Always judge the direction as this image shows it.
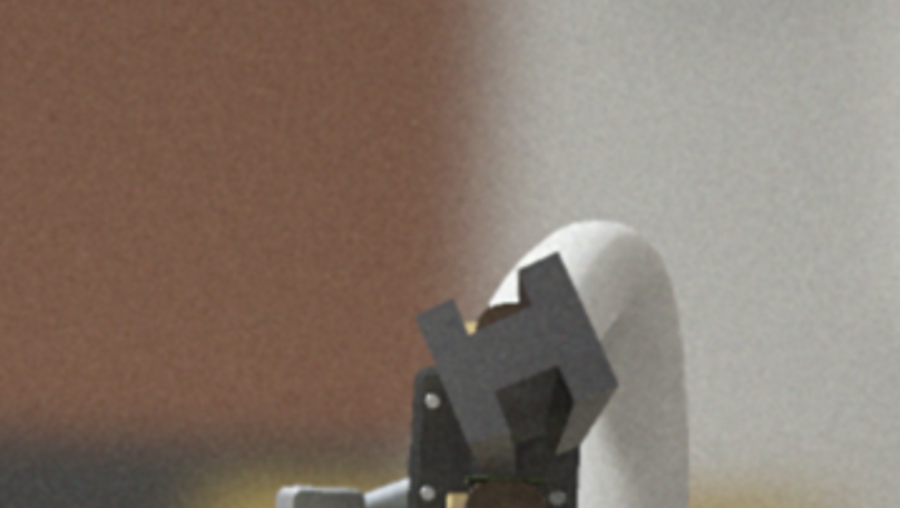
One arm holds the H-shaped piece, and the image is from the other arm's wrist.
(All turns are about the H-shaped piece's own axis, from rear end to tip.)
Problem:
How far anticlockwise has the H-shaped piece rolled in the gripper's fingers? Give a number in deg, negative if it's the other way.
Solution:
24
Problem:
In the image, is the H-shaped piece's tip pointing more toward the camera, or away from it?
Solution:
Toward
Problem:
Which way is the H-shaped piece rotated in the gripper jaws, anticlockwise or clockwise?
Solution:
Anticlockwise
